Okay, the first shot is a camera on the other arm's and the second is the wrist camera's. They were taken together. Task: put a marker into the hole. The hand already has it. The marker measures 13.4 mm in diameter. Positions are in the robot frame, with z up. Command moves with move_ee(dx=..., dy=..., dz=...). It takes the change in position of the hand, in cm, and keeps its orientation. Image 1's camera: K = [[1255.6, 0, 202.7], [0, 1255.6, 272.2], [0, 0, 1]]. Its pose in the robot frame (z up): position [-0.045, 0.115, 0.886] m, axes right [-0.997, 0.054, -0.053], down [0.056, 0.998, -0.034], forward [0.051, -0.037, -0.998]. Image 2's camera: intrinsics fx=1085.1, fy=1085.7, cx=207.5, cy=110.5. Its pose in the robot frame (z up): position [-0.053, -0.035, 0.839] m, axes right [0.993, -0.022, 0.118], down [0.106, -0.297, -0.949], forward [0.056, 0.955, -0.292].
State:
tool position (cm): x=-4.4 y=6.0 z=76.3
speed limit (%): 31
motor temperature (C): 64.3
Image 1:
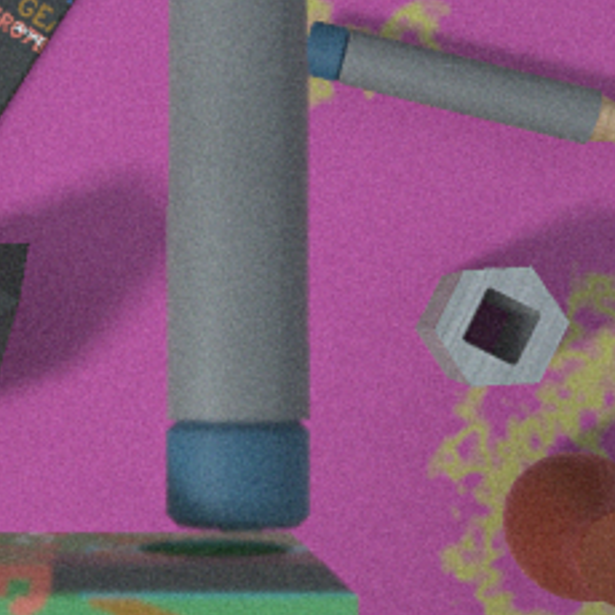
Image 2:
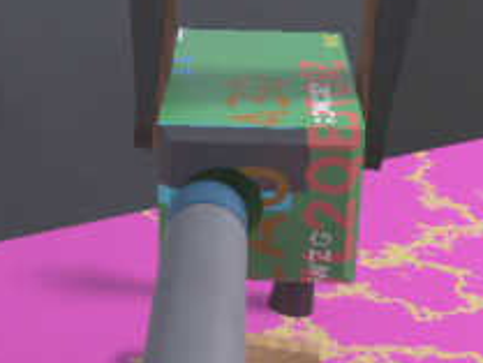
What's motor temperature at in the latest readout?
64.3 C
